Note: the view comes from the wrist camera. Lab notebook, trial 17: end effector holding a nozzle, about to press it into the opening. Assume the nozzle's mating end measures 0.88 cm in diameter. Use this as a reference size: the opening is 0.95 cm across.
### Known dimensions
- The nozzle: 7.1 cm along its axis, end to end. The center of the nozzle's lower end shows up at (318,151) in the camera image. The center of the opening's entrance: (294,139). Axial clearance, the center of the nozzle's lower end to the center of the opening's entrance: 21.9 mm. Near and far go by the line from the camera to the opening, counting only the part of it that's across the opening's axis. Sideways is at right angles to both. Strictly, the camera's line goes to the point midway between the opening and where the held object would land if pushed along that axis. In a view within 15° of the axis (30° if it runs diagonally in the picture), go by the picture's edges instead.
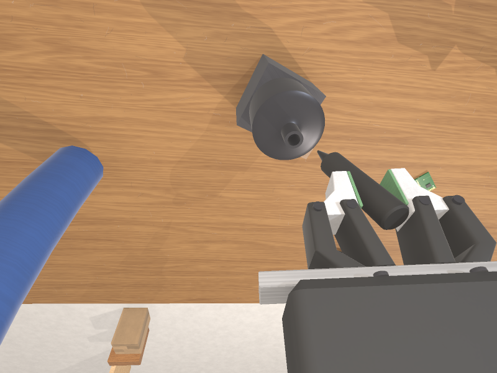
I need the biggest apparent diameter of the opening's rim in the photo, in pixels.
13 px

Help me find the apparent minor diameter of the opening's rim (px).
11 px

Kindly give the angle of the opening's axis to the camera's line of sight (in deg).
28 deg

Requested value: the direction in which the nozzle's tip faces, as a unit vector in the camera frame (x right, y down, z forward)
[-0.29, -0.55, 0.79]

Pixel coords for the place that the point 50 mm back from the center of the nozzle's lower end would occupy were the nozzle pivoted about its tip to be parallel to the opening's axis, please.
(345,196)

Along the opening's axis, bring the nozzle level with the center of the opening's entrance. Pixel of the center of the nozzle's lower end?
(309,137)

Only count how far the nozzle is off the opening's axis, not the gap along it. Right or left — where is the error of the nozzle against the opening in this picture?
Right

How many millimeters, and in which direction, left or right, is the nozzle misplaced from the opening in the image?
10.9 mm, right

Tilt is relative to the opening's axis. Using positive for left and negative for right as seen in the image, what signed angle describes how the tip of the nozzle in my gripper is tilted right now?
12°

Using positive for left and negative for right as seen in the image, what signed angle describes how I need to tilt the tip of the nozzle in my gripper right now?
-12°
